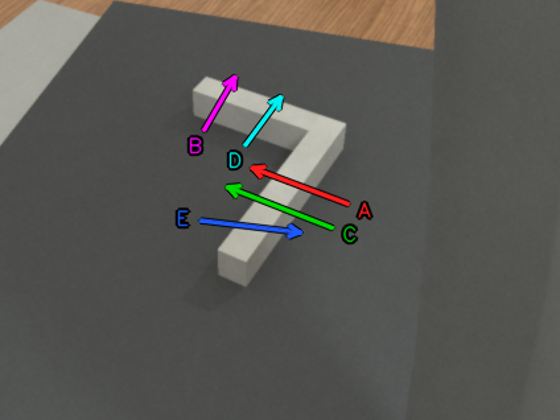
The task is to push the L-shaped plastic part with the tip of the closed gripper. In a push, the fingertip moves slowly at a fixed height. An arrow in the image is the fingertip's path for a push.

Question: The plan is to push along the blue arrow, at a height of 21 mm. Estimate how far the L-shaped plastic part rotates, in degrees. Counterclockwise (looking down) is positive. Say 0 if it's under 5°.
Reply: 23
